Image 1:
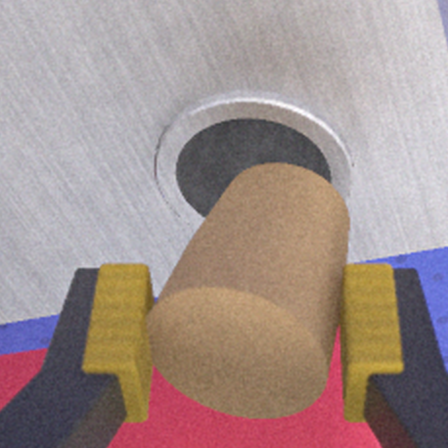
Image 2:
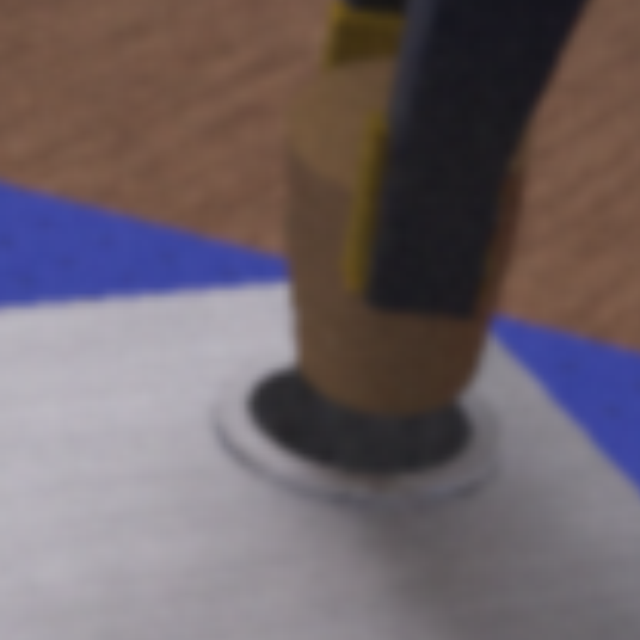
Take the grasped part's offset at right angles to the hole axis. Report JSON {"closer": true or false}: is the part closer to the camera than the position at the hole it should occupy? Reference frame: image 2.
{"closer": false}
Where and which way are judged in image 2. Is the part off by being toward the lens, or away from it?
Away from the lens, 5.9 mm.
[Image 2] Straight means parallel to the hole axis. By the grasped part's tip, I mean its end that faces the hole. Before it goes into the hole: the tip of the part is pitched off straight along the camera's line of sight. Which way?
Away from the lens
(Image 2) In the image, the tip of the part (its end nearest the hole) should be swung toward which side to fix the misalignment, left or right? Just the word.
left
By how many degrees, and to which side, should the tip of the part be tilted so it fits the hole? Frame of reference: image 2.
3° to the left
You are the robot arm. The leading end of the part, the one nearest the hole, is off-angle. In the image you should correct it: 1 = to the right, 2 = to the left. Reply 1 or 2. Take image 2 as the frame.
2
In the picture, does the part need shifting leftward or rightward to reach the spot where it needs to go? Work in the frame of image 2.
It needs shifting leftward.
